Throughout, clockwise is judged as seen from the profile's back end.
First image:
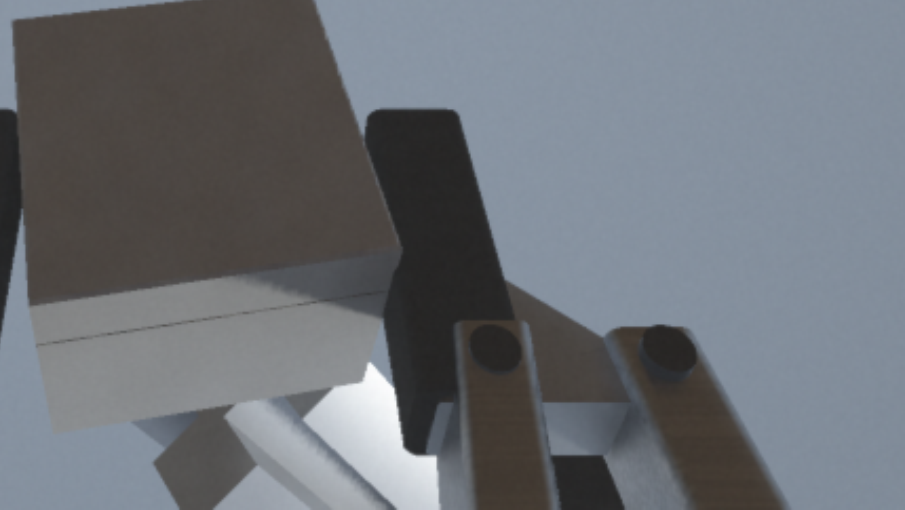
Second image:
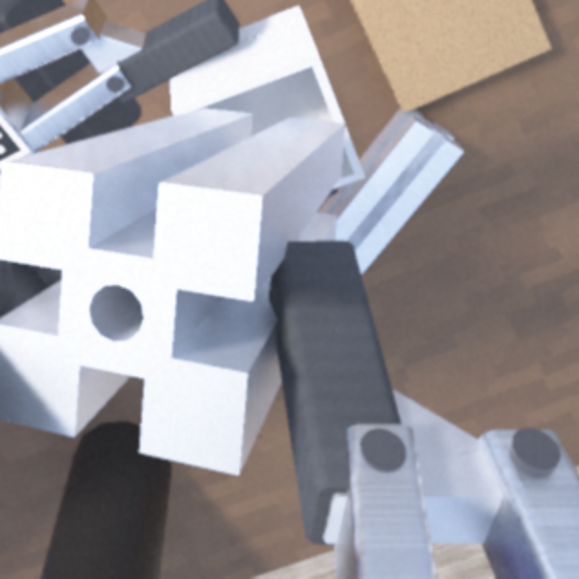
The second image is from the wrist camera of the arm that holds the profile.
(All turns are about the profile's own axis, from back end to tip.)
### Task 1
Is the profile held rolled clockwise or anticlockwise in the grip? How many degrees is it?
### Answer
5° clockwise
